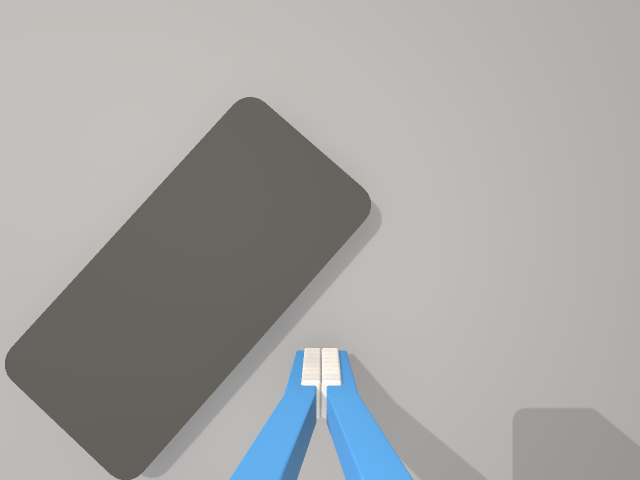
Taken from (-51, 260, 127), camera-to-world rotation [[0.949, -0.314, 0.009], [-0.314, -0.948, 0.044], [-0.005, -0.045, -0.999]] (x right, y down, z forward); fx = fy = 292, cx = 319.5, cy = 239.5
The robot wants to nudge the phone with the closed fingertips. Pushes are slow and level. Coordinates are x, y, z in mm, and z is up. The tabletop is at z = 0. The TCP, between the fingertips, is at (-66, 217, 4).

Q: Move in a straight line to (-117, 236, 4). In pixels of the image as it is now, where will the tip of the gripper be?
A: (189, 358)

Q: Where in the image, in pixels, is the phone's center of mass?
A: (194, 282)

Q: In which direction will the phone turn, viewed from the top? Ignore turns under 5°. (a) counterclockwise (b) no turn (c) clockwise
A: c

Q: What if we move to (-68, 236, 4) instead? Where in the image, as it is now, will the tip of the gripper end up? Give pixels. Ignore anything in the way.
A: (300, 320)
